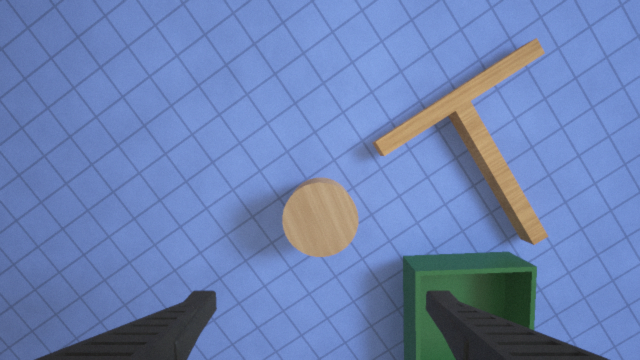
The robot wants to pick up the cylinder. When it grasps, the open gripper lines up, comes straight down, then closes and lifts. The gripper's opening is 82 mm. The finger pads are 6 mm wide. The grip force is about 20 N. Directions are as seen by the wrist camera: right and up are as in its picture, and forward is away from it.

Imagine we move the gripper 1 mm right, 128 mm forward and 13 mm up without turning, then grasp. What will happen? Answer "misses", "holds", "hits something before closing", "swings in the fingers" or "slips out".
holds

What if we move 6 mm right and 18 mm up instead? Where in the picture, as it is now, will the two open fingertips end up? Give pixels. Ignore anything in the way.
[232, 255] and [441, 255]

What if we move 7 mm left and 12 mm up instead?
[198, 269] and [407, 269]
